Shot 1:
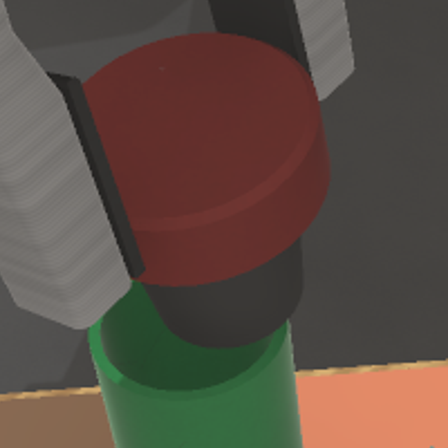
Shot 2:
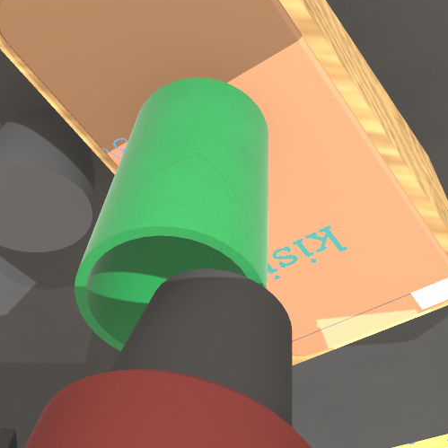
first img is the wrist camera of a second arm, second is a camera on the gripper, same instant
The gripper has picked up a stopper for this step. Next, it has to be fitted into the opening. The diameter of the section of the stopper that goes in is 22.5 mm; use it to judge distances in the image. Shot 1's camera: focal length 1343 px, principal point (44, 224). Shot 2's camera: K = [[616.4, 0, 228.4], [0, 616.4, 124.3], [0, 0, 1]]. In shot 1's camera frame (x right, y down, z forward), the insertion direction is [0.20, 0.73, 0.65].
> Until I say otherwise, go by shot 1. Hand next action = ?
Tilt the stopper's back end 5 degrees right and 6 degrees away from the camera, pivoting on its leading end. Move the stopper 6.1 mm left and 3.7 mm toward the camera. Then slide it straight in.
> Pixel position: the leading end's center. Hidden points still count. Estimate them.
(228, 288)
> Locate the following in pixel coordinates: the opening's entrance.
(187, 323)
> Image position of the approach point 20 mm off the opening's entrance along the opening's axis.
(165, 208)
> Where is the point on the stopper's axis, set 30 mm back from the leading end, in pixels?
(180, 126)
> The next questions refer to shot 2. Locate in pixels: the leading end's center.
(219, 324)
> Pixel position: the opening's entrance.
(170, 301)
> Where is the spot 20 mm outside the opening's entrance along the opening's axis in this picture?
(143, 443)
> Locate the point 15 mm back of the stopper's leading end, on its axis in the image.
(192, 425)
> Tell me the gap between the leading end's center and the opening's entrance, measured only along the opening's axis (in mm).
1.4 mm
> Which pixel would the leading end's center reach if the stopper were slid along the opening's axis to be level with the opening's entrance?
(220, 315)
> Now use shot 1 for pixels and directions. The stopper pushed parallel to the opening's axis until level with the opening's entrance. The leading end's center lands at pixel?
(229, 295)
